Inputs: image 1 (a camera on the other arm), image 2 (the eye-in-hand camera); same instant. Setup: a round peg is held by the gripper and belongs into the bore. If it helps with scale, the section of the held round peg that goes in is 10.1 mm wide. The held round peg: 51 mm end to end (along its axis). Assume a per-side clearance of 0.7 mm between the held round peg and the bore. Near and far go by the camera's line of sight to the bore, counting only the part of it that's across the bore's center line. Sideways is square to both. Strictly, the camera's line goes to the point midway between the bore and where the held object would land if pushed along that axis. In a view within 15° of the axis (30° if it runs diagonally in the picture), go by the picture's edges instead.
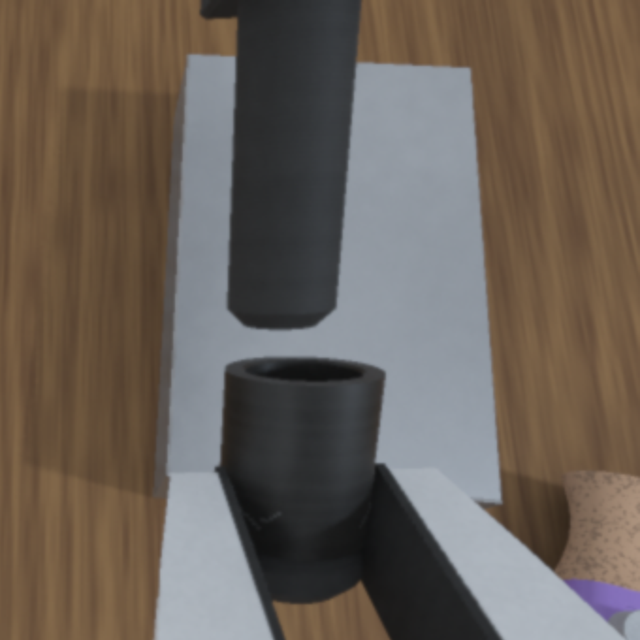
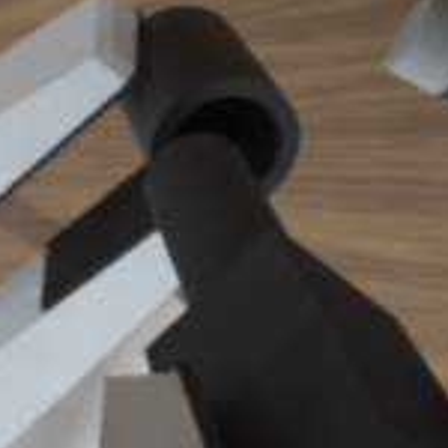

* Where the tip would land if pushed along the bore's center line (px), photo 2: (180, 151)
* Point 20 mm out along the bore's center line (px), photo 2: (282, 245)
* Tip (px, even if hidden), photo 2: (191, 173)
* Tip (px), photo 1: (279, 324)
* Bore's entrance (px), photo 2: (224, 149)
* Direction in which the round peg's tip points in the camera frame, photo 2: [-0.03, -0.56, 0.83]
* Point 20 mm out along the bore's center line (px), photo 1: (320, 162)
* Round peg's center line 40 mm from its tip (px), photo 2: (312, 423)
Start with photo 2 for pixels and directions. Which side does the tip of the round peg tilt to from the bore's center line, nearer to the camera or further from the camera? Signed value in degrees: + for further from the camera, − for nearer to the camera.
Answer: 1
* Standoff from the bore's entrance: 5.1 mm
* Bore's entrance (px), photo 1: (302, 369)
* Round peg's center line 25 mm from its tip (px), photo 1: (296, 37)
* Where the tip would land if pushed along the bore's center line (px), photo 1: (275, 375)
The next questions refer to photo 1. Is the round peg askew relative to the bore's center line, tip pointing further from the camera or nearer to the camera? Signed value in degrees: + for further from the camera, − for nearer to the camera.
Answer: 1
